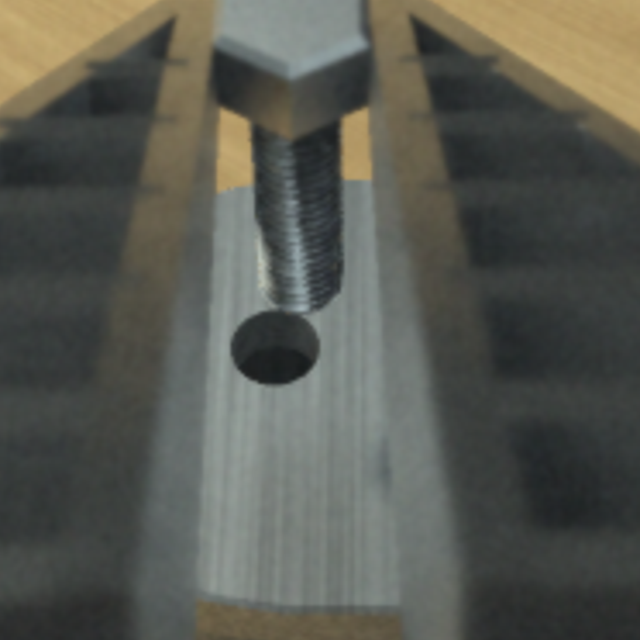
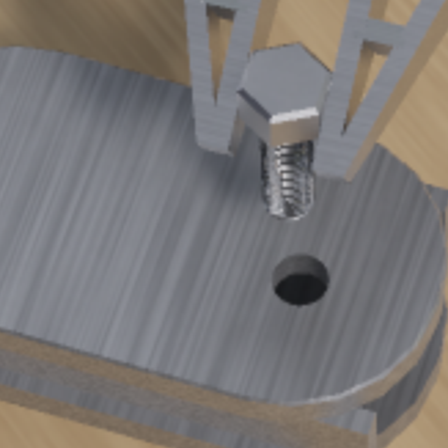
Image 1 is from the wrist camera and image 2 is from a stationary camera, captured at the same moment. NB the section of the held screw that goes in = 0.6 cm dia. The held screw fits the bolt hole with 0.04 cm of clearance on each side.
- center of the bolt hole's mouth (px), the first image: [275, 347]
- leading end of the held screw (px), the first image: [301, 281]
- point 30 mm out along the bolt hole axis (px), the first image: [265, 76]
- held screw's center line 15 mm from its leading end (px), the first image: [296, 140]
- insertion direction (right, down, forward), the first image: [-0.01, 0.73, 0.68]
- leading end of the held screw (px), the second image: [288, 199]
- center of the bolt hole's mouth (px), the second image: [300, 279]
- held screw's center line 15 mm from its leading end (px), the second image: [286, 135]
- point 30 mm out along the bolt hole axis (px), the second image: [294, 156]
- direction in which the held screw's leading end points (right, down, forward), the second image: [-0.02, 0.44, 0.90]
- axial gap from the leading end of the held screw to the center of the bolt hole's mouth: 13 mm
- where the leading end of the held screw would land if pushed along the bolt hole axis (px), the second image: [290, 250]
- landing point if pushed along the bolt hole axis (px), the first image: [303, 385]

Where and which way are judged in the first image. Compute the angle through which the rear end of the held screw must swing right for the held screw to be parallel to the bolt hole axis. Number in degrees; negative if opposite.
0

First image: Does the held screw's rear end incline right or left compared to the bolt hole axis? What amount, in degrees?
0 deg

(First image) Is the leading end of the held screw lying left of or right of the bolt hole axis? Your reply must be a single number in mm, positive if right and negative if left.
2

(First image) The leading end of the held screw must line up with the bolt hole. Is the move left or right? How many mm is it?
2 mm left

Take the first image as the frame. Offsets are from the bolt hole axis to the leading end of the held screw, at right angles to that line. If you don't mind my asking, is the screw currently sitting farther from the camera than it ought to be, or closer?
closer
